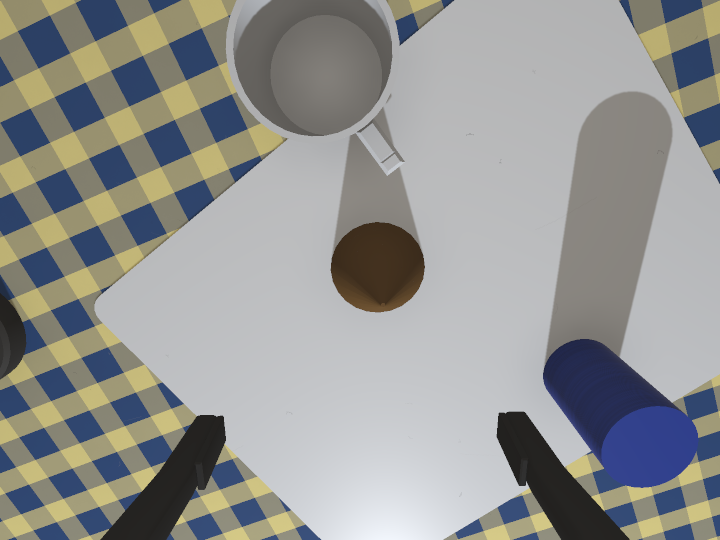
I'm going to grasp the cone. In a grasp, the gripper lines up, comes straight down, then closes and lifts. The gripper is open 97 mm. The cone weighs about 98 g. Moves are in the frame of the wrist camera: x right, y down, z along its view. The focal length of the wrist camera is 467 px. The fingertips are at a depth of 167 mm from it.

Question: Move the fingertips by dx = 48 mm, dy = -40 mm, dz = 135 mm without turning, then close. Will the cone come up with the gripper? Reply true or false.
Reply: true

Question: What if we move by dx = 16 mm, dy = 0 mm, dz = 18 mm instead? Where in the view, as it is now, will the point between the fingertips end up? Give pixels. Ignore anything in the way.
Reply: [400, 410]

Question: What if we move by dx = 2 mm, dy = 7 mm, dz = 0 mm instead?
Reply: [365, 445]
